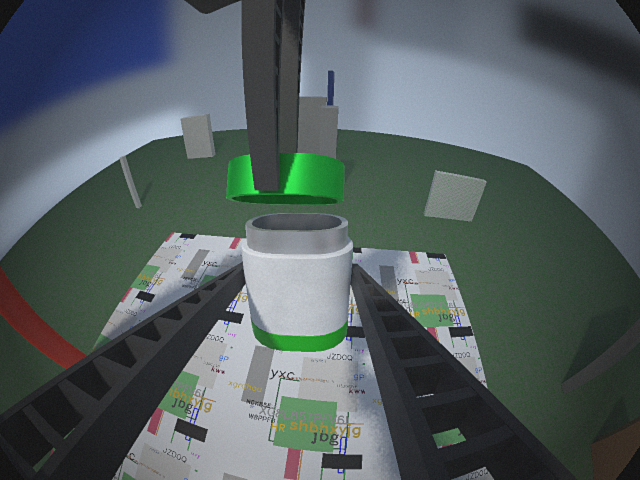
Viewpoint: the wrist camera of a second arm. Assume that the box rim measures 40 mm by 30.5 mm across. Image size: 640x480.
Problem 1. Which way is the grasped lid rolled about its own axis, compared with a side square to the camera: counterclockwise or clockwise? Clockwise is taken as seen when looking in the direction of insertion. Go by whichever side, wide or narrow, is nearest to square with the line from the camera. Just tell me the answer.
Clockwise
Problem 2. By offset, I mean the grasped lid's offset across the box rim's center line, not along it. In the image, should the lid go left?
No
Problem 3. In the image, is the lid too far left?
Yes
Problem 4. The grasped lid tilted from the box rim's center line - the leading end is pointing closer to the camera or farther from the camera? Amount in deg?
Closer, 14.7 degrees
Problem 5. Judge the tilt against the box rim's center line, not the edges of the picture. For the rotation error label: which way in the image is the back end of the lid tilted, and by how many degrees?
Right, 3.1°
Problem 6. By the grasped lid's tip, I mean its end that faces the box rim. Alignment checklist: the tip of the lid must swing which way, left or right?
right
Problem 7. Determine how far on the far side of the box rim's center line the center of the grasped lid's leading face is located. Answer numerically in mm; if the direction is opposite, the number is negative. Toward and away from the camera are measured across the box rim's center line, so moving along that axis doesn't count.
1
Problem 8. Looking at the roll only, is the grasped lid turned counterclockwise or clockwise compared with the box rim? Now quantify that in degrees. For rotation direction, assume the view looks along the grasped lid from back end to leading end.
Clockwise, 1.9 degrees
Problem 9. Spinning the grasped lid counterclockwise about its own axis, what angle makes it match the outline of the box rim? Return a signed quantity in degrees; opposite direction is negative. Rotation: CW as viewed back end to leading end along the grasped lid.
1.9
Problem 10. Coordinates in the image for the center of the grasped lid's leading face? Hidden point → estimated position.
(284,200)
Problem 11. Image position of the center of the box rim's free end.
(296,220)
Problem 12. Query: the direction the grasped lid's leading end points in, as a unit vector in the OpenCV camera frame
[-0.03, 1.00, 0.06]
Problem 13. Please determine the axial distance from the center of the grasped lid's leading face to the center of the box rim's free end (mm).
8 mm
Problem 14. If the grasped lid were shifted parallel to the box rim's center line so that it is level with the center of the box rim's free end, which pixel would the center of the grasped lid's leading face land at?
(285,220)
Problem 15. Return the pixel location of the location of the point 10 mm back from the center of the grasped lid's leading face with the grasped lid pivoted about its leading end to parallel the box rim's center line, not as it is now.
(284,174)
